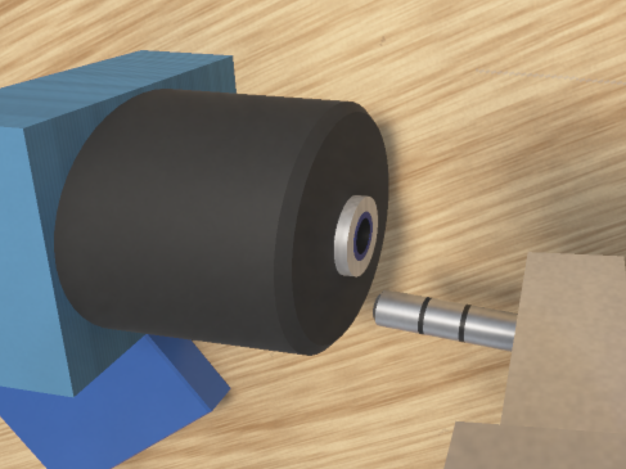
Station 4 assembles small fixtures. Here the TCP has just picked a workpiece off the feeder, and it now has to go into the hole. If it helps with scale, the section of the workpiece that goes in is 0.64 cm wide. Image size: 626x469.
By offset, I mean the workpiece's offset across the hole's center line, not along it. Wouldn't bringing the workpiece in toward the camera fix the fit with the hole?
No
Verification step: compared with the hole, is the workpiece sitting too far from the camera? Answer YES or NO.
NO
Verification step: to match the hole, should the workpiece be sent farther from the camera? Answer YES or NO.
YES
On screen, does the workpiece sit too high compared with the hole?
No
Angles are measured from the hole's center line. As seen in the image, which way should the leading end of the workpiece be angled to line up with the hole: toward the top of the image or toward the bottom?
bottom
